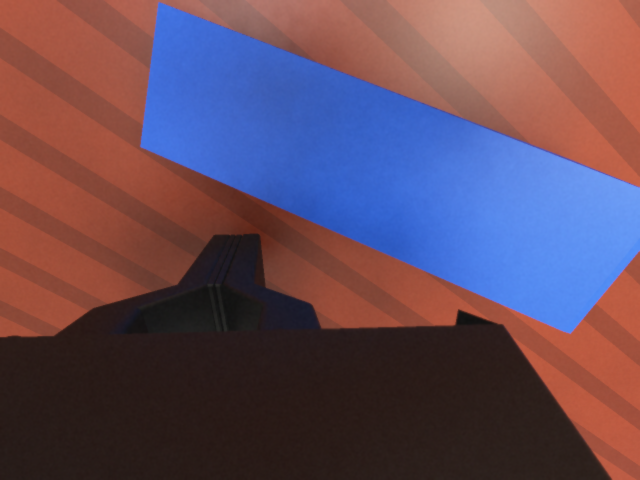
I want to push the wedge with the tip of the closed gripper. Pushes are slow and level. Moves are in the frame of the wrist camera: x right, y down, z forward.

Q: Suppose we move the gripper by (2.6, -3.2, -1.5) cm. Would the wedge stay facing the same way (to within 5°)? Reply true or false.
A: false
